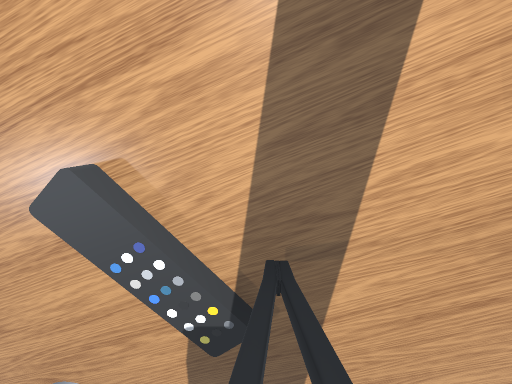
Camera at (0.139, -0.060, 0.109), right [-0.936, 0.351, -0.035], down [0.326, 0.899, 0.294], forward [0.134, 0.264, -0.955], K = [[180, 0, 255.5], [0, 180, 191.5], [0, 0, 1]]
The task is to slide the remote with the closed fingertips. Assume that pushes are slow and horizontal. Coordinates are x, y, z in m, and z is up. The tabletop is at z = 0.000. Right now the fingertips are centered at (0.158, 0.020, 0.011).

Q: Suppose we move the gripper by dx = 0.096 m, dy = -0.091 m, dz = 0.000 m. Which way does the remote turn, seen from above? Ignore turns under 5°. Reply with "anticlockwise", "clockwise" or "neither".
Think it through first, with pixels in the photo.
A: The push goes from (276, 267) to (71, 189).
In the photo, it goes mostly left.
The center of mass is at (159, 269). Projected to the push's height, it's at (156, 272).
The push's line passes above the center of mass.
Pushing left, above the center of mass, turns it counterclockwise.
Answer: anticlockwise

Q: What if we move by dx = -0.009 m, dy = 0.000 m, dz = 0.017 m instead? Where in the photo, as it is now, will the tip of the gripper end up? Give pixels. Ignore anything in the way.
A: (293, 284)
